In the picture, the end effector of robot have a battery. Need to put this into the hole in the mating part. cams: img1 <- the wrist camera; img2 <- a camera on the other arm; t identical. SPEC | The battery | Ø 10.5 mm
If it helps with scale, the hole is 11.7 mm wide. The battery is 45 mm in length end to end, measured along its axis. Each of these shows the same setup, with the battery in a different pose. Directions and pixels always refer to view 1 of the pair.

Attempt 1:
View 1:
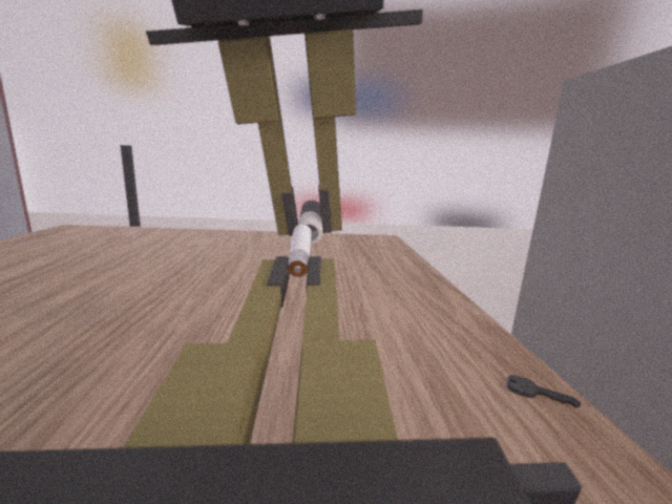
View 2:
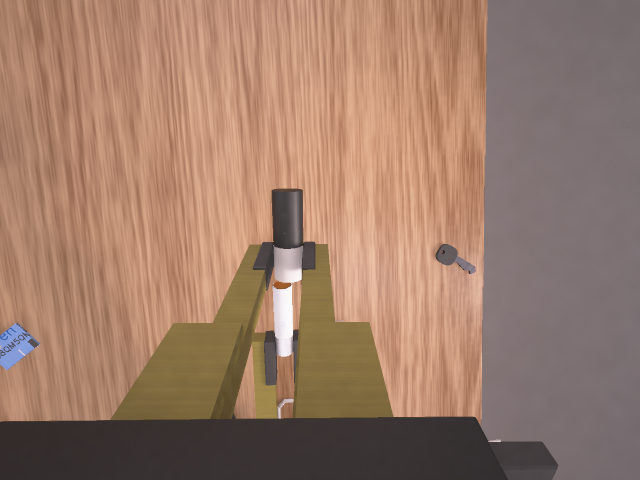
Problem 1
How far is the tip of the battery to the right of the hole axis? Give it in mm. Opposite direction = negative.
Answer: -4
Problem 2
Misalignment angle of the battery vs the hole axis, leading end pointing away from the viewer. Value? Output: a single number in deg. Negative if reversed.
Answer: -3
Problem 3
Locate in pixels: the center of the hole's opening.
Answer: [309, 233]

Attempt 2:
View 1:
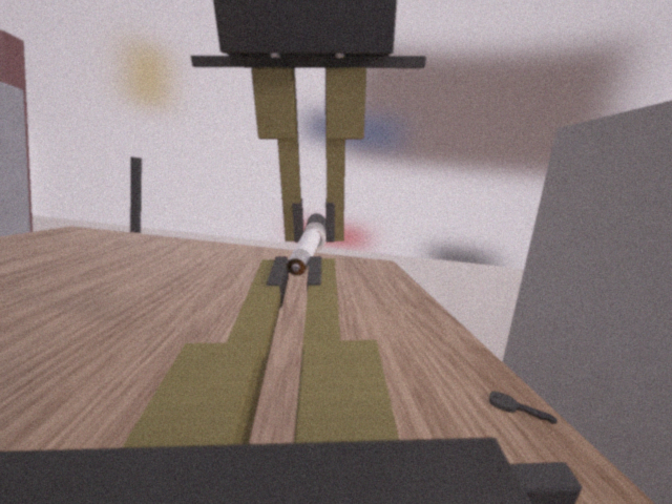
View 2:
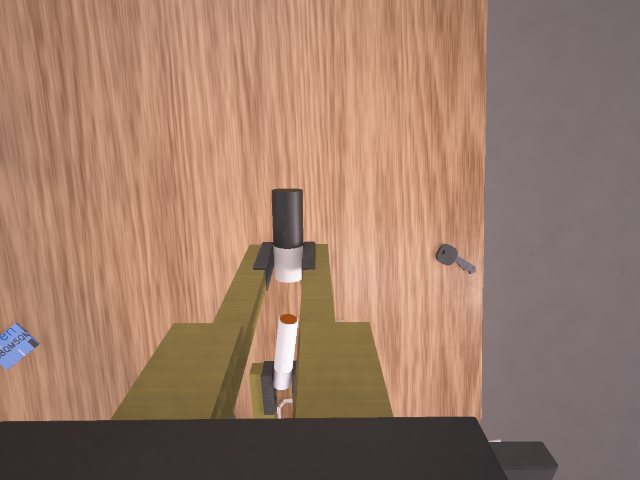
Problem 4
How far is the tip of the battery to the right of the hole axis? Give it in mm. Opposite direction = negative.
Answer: -2
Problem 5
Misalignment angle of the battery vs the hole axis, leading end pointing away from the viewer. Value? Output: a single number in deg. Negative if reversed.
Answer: -4
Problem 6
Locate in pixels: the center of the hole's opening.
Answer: [313, 240]

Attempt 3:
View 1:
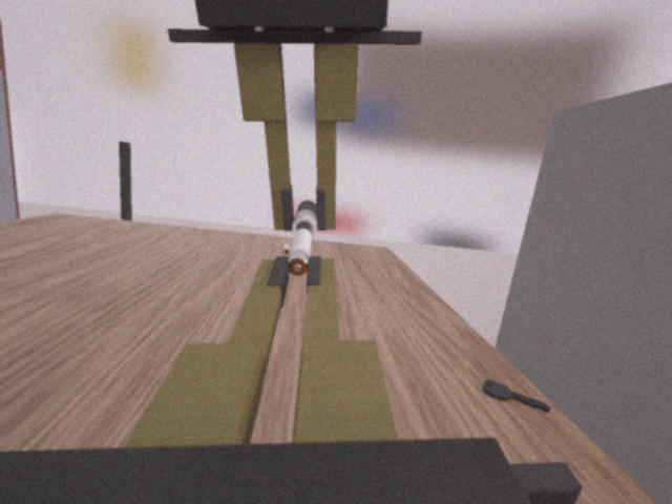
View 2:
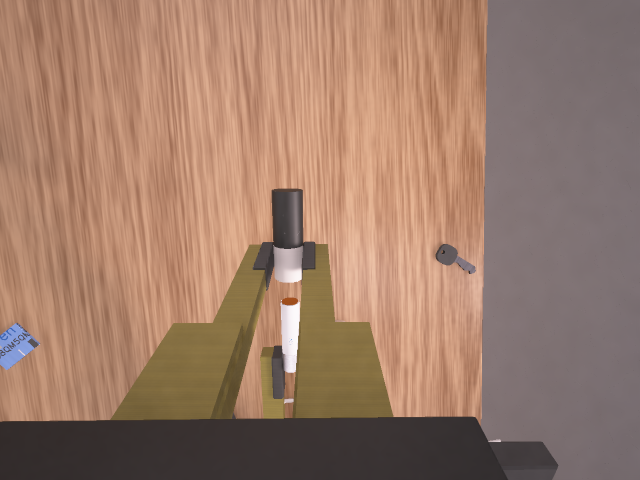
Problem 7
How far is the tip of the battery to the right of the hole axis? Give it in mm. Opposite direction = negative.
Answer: 0
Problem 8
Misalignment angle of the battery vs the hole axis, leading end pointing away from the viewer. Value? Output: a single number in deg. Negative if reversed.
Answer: 0
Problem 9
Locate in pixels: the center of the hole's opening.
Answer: [304, 229]

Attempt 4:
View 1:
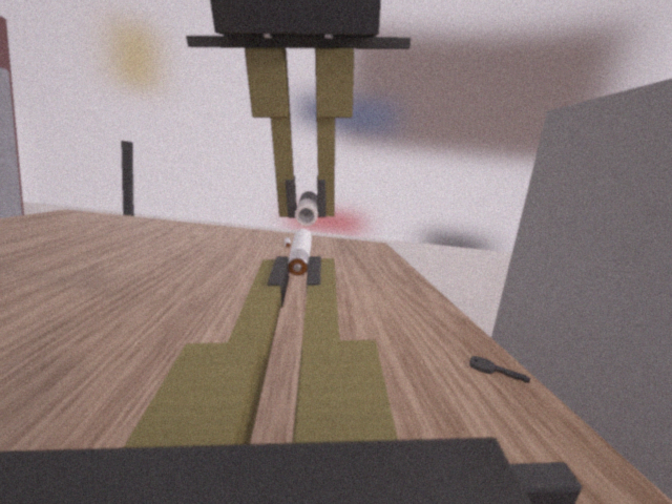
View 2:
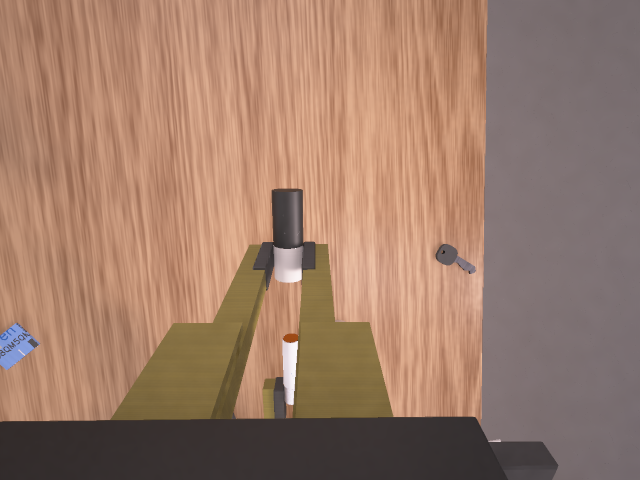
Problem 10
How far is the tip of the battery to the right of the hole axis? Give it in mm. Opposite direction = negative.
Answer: 0
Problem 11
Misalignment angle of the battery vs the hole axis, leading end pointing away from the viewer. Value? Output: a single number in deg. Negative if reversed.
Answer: 0
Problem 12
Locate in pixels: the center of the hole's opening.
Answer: [306, 215]

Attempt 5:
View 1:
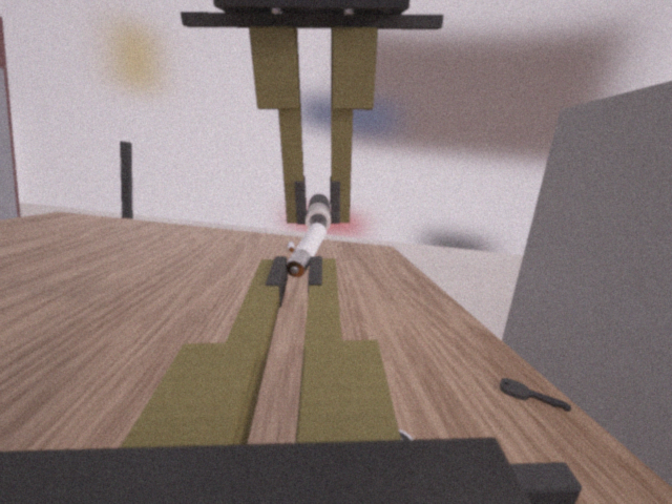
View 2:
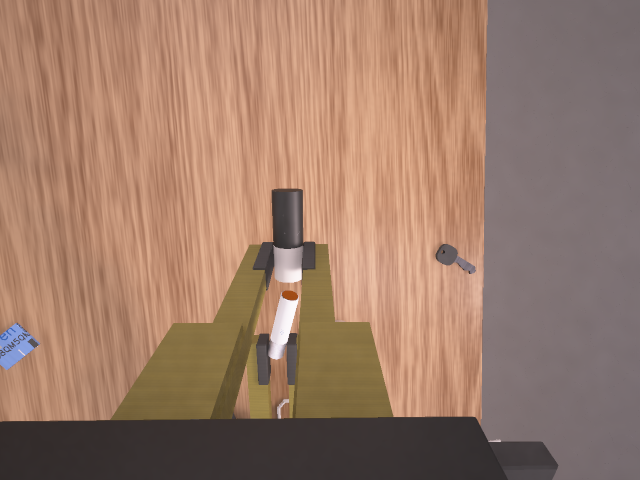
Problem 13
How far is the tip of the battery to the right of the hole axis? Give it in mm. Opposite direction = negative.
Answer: 0
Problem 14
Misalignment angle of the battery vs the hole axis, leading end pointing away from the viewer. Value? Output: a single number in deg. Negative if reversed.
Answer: -9
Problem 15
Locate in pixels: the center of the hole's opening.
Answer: [318, 222]
